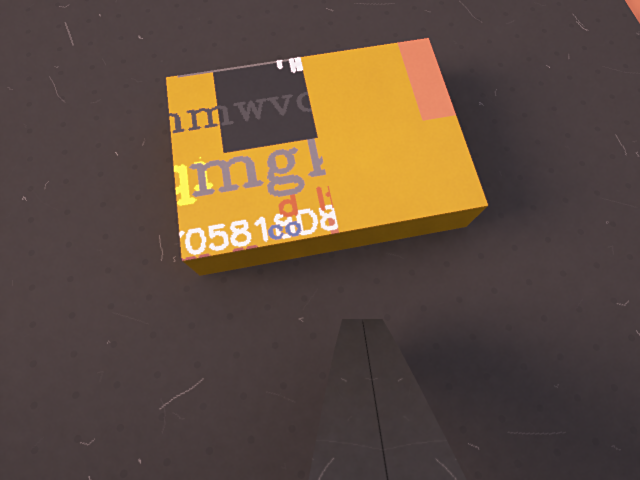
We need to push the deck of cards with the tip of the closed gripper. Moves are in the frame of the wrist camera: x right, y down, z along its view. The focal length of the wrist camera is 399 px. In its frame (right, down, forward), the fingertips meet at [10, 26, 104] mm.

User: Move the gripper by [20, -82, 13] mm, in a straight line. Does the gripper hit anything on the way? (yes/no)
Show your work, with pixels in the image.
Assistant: Path of the gripper's tip: [360, 340] to [424, 48]
Height above the table: 11 mm to 25 mm
After 30 mm, a finger hits the deck of cards at [370, 226].
Answer: yes

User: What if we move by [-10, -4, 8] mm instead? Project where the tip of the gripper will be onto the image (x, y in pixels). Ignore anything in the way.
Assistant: [322, 317]

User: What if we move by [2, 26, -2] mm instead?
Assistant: [369, 445]

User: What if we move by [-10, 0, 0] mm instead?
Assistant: [319, 340]
